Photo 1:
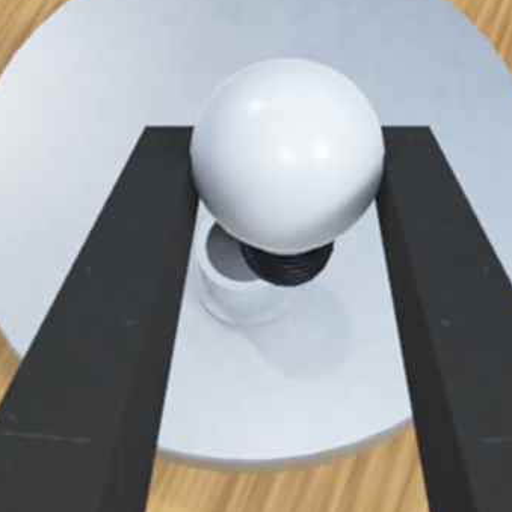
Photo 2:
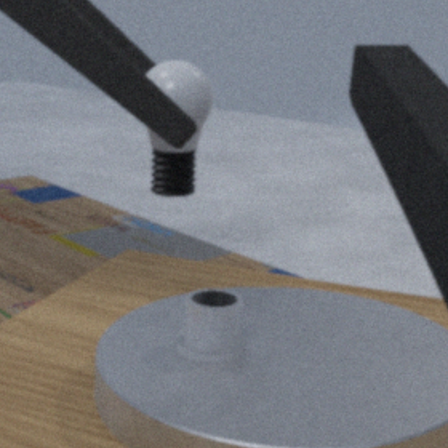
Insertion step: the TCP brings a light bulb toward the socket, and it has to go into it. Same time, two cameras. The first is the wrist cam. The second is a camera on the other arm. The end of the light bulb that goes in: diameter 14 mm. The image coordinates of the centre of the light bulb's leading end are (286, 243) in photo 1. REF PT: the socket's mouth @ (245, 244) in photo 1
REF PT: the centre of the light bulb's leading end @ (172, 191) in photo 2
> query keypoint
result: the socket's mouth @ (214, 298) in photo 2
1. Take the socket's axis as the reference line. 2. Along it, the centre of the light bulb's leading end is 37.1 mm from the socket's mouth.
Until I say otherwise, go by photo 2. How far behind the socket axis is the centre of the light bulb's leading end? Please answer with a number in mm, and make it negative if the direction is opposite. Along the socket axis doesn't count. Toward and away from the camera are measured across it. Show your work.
Photo 2: lower end at (172, 191), socket at (214, 298)
Photo 1: lower end at (286, 243), socket at (245, 244)
Let g be the gap along the axis, d the offset away from photo 2's camera, and s the offset to the right in photo 2
s ≈ -14.6 mm
In photo 2 it looks 31.9 mm out along the axis: 0.93 g + 0.36 d + 0.01 s = 31.9
In photo 1 it looks 6.0 mm across the axis (right is positive): -1.0 d + 0.09 s = 6.0
Solving: g = 37.3 mm, d = -7.3 mm
Answer: -7.3
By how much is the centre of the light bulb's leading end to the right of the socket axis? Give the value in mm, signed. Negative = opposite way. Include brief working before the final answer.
Lower end at (172, 191), socket at (214, 298)
Gap along the axis ≈ 37.1 mm
Pushed straight in, it lands at (168, 305)
Its miss has a component of 45.7 px to the left
Scale that way ≈ 3.13 px/mm
Offset = 45.7 / 3.13 = 14.6 mm
Answer: -14.6
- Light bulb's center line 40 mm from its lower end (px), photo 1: (287, 107)
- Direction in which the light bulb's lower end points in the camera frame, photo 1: [0.00, 0.42, 0.91]
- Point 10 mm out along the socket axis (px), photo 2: (216, 269)
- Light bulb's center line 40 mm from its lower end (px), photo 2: (176, 61)
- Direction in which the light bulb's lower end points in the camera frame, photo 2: [-0.01, 0.99, 0.16]
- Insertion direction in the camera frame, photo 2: [-0.02, 0.99, 0.16]
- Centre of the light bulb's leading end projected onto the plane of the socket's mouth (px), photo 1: (286, 317)
